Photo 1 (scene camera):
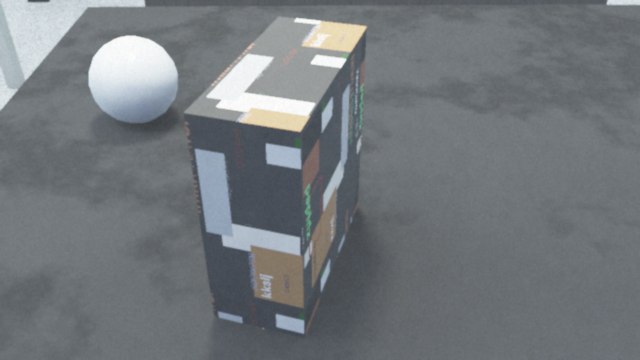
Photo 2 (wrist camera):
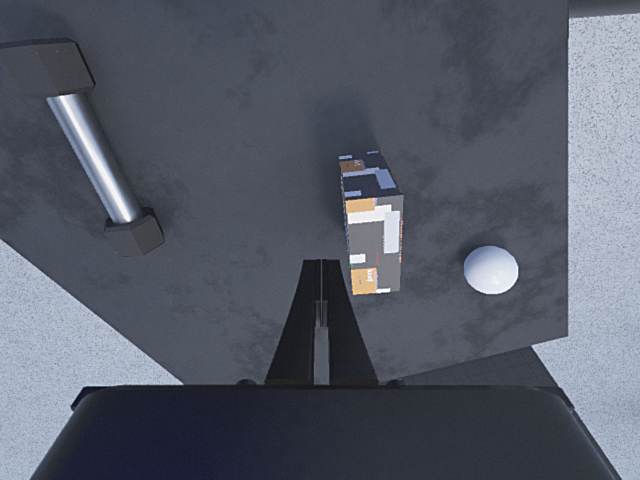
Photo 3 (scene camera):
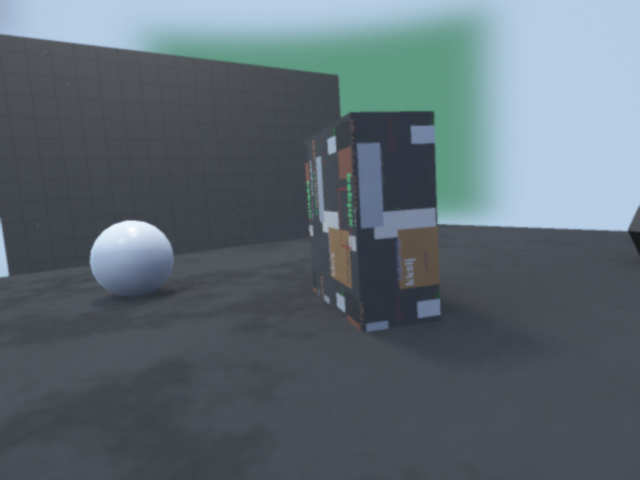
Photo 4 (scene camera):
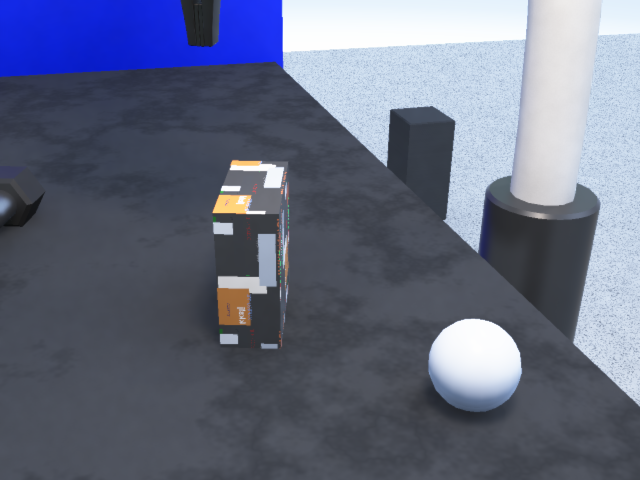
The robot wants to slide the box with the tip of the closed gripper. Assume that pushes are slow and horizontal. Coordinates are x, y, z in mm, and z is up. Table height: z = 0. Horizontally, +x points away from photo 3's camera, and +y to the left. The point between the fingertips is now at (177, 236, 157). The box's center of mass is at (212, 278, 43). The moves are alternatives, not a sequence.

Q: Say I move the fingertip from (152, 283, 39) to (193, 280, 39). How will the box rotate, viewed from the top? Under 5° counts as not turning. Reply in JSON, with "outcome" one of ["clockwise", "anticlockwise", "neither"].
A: {"outcome": "neither"}

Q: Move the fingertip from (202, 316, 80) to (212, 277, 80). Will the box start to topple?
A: Yes

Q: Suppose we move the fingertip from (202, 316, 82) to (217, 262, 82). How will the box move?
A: It starts to tip over.

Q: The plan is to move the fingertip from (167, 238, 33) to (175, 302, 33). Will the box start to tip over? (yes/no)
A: no
